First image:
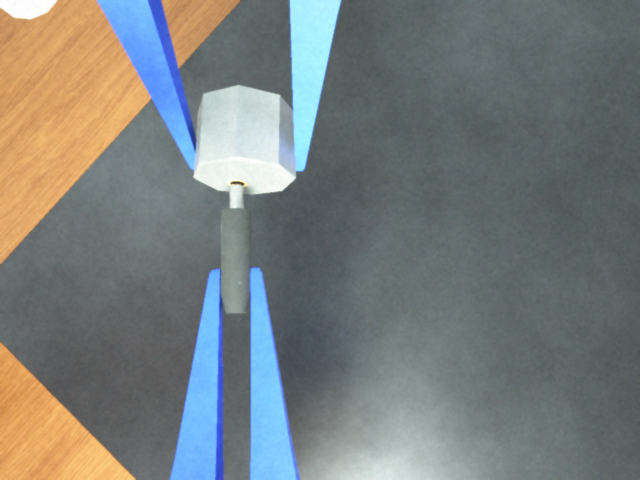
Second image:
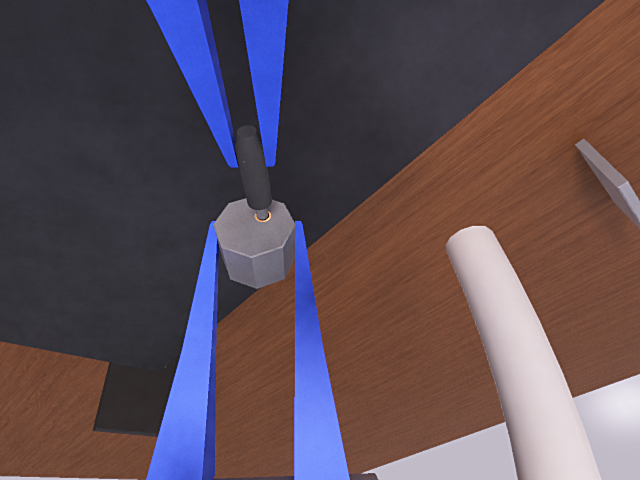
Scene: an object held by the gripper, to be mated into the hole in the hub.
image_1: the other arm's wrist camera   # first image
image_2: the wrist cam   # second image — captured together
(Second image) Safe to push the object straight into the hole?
No. Swing the object's back end 2° right, pivoting on its tip. Shift the object 1.6 mm away from the camera. Then slide it straight in.
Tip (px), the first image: (236, 185)
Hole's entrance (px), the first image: (237, 183)
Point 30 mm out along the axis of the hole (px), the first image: (234, 257)
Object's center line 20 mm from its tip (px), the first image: (236, 234)
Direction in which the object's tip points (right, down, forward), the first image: [-0.05, -0.98, 0.21]
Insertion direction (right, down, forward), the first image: [0.00, -0.98, 0.20]
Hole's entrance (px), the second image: (262, 215)
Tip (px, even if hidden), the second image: (262, 216)
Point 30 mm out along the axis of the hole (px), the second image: (257, 169)
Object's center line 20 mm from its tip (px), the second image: (257, 187)
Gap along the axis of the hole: 1.4 mm
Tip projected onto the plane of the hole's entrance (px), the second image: (262, 218)
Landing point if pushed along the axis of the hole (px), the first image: (236, 182)

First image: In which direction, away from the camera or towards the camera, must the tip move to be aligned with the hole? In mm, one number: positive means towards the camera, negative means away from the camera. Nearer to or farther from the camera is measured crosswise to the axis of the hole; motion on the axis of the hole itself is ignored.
-1.6

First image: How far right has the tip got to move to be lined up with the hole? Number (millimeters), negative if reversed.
0.3
